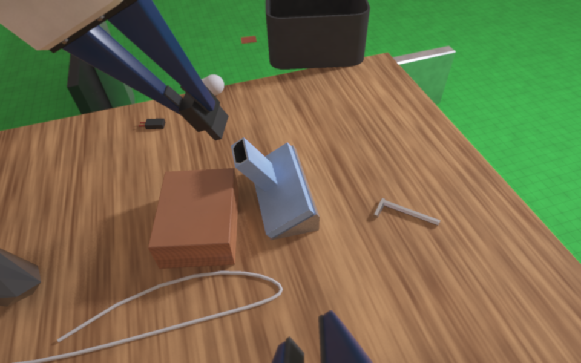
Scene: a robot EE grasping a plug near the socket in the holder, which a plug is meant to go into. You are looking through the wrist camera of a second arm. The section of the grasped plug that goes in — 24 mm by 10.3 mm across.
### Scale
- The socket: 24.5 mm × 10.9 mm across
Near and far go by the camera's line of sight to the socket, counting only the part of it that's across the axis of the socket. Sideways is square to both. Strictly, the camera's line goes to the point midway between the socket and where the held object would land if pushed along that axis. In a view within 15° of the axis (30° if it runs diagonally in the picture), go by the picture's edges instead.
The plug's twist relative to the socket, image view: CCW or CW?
CW
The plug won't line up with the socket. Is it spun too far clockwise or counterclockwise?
It's spun 22° too far clockwise.
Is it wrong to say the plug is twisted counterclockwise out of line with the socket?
Yes
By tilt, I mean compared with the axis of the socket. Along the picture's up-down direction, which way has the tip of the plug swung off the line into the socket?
Downward
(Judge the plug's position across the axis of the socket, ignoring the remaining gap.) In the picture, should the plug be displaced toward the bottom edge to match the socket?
Yes
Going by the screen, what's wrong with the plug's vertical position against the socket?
It's high
